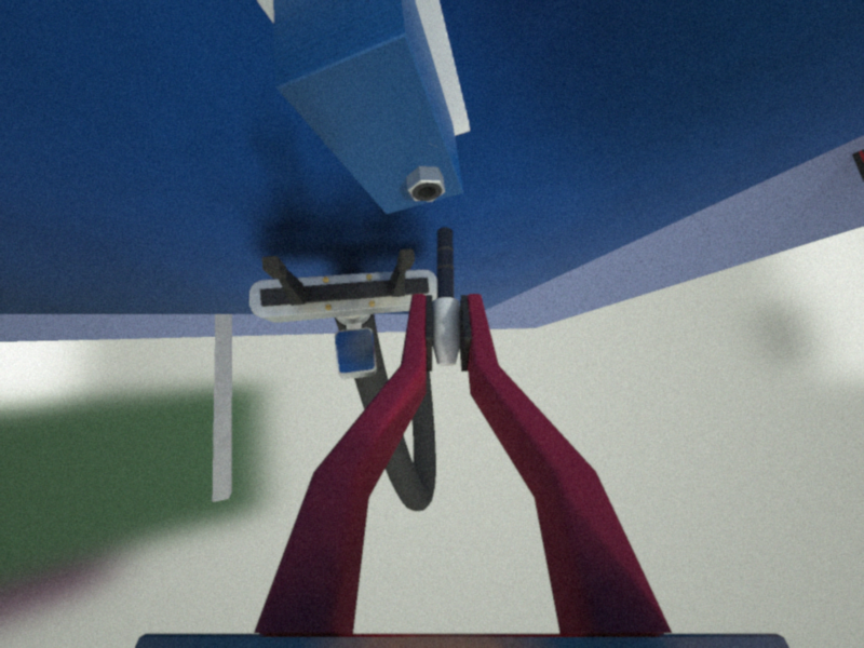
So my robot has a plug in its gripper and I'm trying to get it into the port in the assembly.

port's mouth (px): (426, 192)
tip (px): (444, 229)
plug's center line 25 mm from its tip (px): (445, 289)
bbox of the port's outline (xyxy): [417, 186, 436, 197]
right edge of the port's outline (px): (436, 190)
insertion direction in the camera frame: [-0.12, -0.97, 0.20]
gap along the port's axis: 11.6 mm
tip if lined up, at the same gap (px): (430, 220)
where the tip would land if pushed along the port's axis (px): (441, 203)
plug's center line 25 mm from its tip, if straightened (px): (453, 290)
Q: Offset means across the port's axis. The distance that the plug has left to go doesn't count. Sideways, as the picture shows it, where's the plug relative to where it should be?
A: Too far right
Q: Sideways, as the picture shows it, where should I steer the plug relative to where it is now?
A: Further left
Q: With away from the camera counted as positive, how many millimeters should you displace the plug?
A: -8.8 mm
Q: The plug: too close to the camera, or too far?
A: Too far
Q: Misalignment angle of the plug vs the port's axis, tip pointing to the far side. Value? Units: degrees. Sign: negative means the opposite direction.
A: +5
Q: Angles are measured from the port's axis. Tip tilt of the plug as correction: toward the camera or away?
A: As correction, the tip should be tilted 5° toward the camera.
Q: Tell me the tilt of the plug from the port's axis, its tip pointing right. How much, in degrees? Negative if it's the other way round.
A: +6
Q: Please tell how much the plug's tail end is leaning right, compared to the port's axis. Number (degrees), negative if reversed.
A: -6
